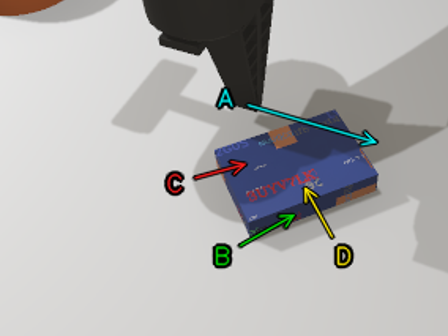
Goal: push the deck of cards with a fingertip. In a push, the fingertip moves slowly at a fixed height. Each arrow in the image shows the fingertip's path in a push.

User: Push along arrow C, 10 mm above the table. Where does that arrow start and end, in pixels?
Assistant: From (195, 177) to (244, 164)

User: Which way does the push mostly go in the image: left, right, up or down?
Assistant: right

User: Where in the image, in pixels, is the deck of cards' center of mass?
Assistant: (295, 170)

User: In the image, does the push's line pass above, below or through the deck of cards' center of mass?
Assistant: Above it

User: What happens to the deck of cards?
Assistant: It slides, and turns clockwise by about 10° (seen from above).
